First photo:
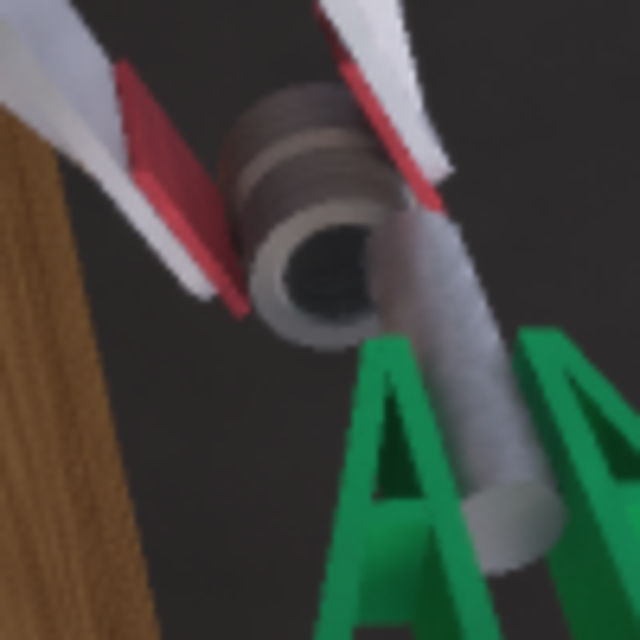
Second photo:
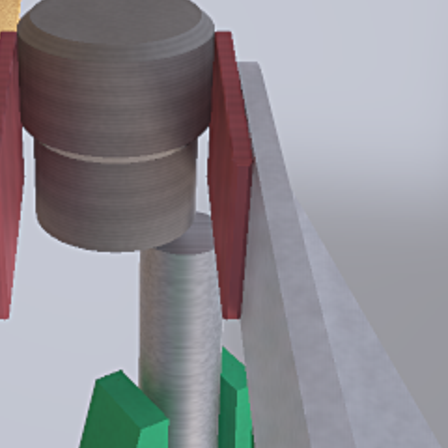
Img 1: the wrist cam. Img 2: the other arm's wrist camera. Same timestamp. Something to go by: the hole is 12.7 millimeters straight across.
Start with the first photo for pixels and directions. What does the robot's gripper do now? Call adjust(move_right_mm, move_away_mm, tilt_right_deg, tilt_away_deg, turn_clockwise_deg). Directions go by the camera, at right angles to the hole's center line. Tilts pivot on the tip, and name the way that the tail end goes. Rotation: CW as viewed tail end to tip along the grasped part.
adjust(-8.2, 2.3, 0, 0, 0)
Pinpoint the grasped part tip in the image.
[410, 251]
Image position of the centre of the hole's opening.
[340, 276]
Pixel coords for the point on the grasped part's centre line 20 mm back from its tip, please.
[448, 361]
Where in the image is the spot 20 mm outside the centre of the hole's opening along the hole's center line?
[369, 386]
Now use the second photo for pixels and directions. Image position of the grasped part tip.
[183, 231]
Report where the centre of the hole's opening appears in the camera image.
[115, 210]
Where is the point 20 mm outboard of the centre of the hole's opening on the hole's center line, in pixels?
[115, 341]
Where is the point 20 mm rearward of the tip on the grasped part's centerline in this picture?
[179, 361]
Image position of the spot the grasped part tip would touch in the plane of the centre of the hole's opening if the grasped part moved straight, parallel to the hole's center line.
[183, 212]
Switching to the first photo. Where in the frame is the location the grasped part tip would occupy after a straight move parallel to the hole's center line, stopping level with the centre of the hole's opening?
[406, 237]
